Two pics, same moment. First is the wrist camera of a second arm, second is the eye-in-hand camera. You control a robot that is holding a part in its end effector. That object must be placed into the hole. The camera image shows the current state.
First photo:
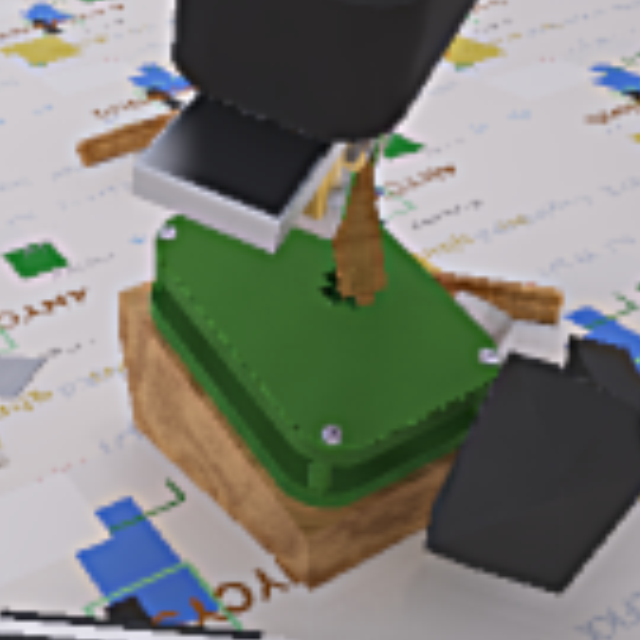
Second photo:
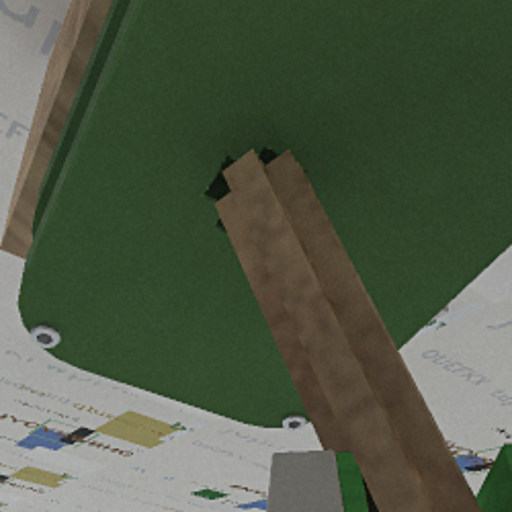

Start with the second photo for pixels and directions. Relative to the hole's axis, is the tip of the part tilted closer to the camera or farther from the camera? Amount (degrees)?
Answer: closer, 12 degrees
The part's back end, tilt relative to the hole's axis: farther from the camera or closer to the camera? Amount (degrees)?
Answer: farther, 12 degrees
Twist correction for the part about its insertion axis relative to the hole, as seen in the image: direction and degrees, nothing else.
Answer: counterclockwise 26°
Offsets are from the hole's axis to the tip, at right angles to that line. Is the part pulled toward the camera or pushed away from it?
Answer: pulled
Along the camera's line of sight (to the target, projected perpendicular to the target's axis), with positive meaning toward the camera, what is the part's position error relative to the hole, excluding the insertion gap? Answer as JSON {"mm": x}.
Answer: {"mm": 3.2}
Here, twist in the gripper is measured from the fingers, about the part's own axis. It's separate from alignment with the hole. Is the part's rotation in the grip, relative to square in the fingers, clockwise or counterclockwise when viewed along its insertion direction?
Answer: Counterclockwise
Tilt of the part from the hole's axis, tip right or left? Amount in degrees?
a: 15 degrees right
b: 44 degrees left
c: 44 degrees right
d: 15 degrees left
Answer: d
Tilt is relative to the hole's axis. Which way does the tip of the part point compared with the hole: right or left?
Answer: Left
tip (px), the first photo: [362, 285]
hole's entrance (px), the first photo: [347, 288]
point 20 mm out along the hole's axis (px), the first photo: [363, 224]
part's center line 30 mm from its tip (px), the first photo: [351, 205]
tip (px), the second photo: [259, 187]
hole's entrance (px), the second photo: [258, 199]
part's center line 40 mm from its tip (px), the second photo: [403, 484]
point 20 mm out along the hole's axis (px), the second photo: [271, 312]
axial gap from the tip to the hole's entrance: 2.5 mm
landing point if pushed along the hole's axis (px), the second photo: [257, 175]
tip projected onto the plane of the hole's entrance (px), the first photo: [360, 293]
